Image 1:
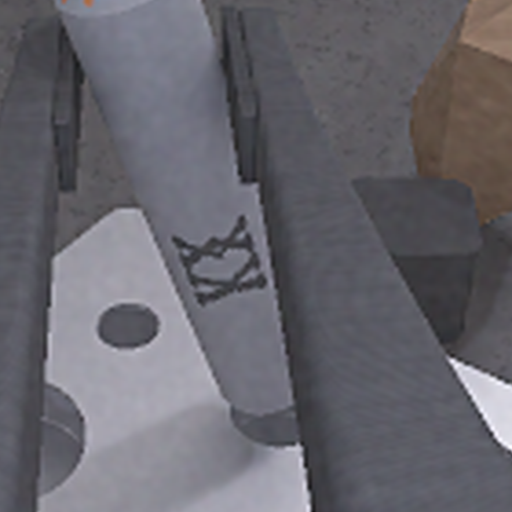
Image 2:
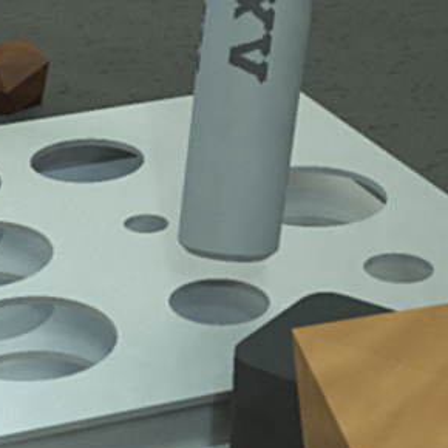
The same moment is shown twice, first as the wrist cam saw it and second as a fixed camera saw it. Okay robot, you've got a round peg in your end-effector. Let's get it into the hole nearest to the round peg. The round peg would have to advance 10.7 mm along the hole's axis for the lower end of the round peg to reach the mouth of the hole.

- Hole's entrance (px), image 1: [279, 408]
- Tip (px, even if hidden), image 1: [269, 378]
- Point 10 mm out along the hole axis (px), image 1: [281, 379]
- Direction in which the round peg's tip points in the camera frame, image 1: [0.28, 0.79, 0.55]
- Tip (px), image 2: [226, 252]
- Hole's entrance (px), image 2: [219, 301]
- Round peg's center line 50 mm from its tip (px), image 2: [256, 14]
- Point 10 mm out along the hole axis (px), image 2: [220, 260]
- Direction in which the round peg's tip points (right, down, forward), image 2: [-0.06, 0.94, 0.33]
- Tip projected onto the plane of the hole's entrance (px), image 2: [224, 296]
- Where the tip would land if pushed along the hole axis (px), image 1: [267, 408]
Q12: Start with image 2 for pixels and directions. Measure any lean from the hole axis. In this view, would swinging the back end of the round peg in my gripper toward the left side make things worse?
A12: No
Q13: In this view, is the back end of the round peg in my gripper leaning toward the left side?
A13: No
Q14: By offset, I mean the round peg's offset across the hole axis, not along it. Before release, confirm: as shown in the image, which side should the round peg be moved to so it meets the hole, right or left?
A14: Left
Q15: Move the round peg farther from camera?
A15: No
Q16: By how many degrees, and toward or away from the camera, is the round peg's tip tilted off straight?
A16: 14 degrees, toward the camera.
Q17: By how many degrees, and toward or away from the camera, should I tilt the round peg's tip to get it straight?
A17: 14 degrees, away from the camera.
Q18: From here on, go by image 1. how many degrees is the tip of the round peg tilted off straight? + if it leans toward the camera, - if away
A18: -4°
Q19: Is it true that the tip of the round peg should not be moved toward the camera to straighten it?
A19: No
